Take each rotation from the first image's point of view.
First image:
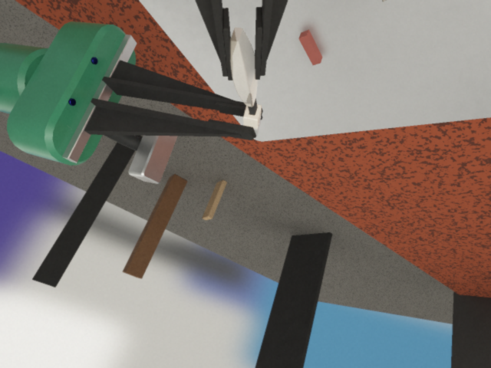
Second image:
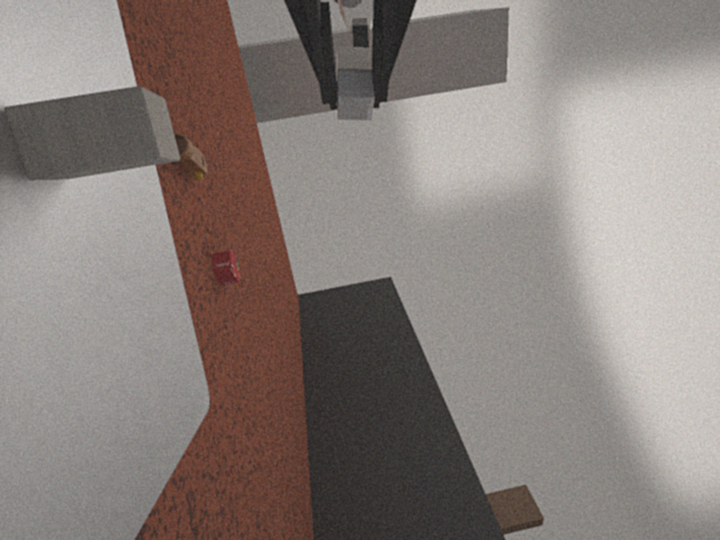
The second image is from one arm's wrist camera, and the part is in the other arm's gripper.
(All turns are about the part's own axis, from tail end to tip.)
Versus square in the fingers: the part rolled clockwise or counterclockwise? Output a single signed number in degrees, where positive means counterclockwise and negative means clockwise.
-17
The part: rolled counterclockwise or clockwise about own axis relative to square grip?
clockwise
